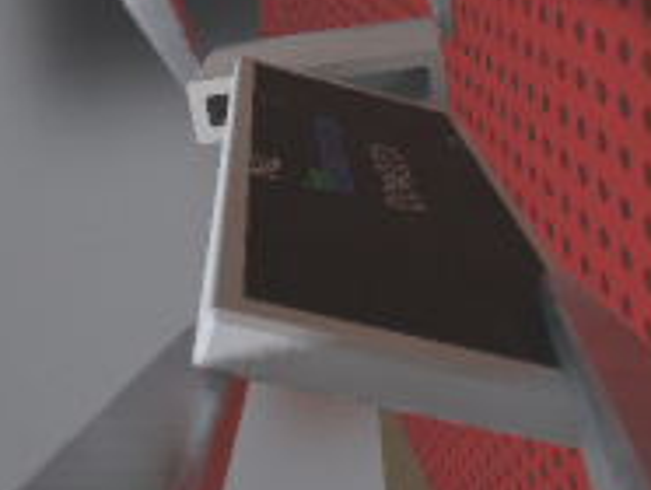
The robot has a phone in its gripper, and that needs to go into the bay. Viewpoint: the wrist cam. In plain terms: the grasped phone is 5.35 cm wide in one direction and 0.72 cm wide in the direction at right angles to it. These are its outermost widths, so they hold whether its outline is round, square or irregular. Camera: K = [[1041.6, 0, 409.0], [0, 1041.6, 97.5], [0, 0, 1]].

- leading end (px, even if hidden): (346, 97)
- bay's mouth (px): (318, 96)
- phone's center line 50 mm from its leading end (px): (365, 161)
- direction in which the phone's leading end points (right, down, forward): [-0.13, -0.24, 0.96]
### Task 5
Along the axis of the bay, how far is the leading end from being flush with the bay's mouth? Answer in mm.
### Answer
Unclear from this far: about 0 to 19 mm. A closer look would settle it.
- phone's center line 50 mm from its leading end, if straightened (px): (333, 166)
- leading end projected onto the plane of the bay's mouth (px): (346, 94)
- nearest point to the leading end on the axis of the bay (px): (317, 100)
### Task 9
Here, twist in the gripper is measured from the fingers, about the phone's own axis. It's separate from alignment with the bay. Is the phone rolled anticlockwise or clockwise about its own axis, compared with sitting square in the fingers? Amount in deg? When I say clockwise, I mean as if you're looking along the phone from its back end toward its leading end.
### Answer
clockwise, 18.1°
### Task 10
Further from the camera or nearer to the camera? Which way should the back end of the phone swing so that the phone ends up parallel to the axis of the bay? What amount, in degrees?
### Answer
further, 2.8°
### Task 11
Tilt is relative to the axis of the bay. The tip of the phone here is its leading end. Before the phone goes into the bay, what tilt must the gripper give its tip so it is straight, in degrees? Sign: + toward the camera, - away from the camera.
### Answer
+2.8°
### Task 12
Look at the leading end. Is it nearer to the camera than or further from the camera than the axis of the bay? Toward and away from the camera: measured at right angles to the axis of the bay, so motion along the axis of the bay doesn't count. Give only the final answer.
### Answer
nearer
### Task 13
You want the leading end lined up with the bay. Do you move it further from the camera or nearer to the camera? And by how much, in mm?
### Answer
further, 2.2 mm
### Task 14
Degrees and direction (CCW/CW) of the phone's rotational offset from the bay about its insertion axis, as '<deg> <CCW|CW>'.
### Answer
25.5 CW
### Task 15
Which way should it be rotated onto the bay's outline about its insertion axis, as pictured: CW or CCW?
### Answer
CCW
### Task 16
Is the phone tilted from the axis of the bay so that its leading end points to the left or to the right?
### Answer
left
